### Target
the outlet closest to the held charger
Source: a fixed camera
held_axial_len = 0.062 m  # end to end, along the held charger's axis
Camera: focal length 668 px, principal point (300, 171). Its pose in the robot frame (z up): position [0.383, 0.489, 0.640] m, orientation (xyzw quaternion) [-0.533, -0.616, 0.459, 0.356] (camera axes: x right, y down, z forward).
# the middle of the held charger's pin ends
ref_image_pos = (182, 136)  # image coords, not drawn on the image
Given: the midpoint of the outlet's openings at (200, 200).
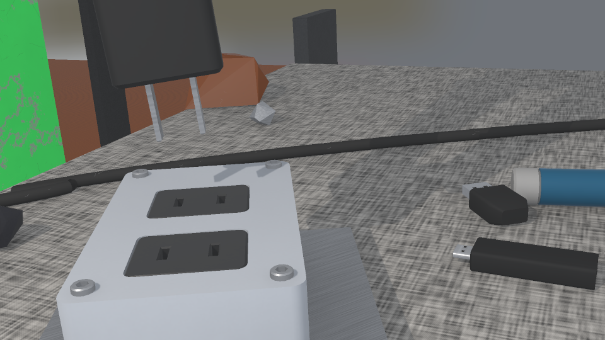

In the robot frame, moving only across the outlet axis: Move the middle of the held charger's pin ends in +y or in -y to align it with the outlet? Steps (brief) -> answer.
Move right ≈ 3.3 mm, along [-0.36, 0.93, 0.00]
Move away from the camera ≈ -2.6 mm, along [-0.93, -0.36, 0.00]
y: 3.3 × 0.93 + -2.6 × -0.36 = 4.0 mm
Answer: +y
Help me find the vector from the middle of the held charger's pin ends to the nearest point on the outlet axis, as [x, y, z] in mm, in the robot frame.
[1.2, 4.0, 0.0]
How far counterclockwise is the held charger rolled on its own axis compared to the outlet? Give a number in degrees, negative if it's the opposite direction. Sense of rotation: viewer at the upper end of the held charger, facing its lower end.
3
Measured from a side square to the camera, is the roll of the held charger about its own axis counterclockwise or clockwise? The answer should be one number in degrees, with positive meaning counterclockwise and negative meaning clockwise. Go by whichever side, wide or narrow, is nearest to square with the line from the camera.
-6
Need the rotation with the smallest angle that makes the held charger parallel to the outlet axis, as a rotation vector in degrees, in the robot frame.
[-6, 2, 0]
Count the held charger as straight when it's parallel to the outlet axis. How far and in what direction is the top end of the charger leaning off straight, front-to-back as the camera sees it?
4° away from the camera
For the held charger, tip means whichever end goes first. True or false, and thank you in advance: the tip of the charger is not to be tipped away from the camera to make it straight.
False
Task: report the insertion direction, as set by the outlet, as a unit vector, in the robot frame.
[0.00, 0.00, -1.00]
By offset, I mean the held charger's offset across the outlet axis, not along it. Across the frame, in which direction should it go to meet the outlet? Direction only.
right
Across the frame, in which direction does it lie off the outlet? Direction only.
left
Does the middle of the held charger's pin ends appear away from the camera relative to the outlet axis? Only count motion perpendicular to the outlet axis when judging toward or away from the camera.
Yes
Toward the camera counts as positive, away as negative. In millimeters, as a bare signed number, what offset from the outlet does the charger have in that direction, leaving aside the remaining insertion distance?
-2.6
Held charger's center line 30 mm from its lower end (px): (161, 33)
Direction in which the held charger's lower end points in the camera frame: [0.15, 0.95, 0.27]
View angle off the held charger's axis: 79°
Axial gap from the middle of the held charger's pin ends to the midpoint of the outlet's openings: 19.9 mm
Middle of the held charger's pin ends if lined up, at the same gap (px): (193, 137)
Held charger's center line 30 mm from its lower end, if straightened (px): (170, 33)
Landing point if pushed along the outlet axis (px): (189, 198)
